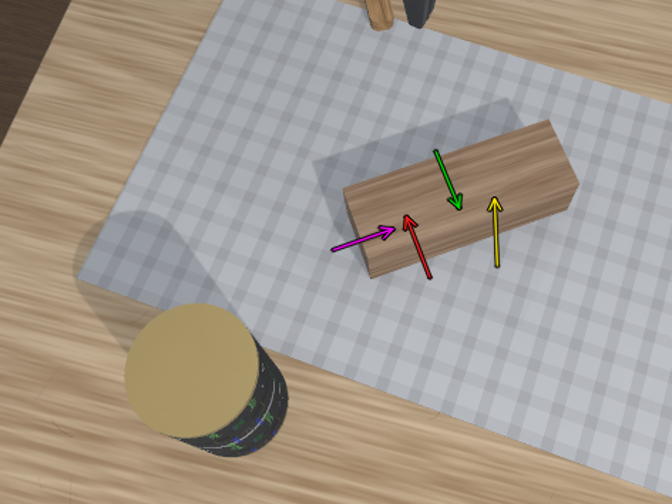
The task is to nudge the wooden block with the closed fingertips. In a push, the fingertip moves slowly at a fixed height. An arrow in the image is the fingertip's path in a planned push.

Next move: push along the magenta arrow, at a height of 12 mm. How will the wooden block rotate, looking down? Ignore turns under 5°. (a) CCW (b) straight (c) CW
b
